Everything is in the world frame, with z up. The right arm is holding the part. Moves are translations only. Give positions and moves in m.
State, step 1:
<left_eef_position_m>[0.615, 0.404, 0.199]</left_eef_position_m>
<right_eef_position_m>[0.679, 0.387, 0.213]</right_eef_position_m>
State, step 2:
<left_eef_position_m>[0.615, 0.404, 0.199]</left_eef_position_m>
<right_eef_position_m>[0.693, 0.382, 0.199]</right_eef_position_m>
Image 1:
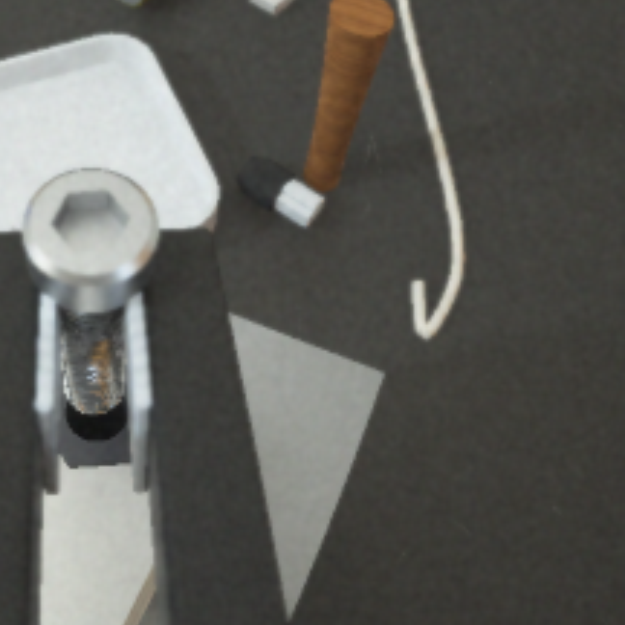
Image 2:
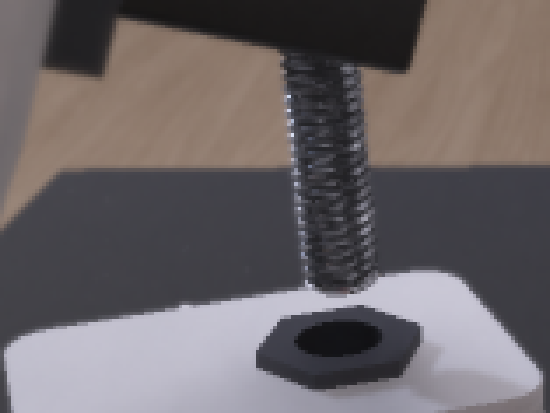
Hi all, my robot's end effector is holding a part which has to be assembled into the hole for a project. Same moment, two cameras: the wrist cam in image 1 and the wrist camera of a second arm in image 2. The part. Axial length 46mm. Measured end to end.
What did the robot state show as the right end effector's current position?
[0.693, 0.382, 0.199]
